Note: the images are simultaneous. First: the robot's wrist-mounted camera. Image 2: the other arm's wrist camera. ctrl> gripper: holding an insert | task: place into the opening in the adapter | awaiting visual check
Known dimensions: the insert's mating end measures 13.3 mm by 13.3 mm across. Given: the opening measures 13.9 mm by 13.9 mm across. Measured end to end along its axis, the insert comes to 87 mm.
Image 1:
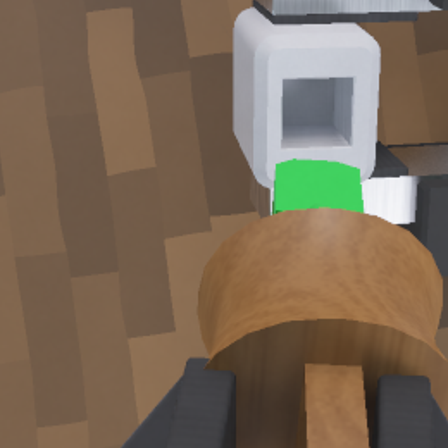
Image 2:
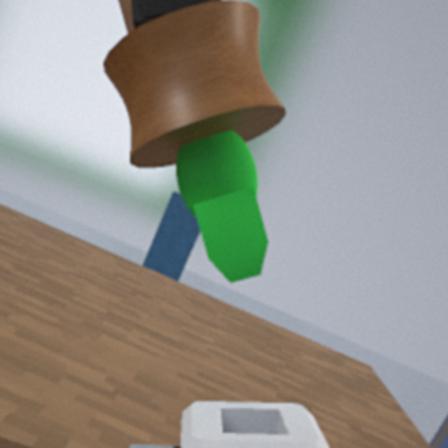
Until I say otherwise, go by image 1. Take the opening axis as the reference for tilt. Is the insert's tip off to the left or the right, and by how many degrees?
The right, 10°
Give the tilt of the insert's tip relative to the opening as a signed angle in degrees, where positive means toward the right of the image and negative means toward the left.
+10°
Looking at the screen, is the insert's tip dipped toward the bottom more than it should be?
No
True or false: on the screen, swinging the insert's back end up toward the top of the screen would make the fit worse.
False
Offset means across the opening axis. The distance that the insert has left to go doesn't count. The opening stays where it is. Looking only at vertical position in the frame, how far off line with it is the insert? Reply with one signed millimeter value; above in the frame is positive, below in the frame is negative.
-1.9 mm
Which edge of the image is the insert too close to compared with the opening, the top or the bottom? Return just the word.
bottom
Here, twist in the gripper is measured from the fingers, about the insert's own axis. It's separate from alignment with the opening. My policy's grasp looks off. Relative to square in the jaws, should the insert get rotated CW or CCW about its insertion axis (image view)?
CCW
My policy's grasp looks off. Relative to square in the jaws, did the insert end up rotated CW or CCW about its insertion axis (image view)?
CW
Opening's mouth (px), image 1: (317, 113)
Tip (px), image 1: (312, 176)
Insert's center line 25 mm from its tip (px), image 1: (317, 275)
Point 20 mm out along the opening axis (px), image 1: (341, 144)
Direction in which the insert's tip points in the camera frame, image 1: [0.01, -0.58, 0.82]
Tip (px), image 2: (244, 279)
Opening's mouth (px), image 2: (252, 419)
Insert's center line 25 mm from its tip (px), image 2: (215, 172)
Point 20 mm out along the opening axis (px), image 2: (255, 334)
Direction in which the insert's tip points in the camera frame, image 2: [0.27, 0.96, 0.03]
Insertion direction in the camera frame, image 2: [0.00, 0.98, 0.22]
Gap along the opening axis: 30.9 mm
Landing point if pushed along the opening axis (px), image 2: (240, 406)
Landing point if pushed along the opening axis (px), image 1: (279, 124)
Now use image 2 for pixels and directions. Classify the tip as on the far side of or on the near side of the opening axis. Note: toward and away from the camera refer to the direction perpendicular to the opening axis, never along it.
Far side
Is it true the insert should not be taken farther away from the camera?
Yes
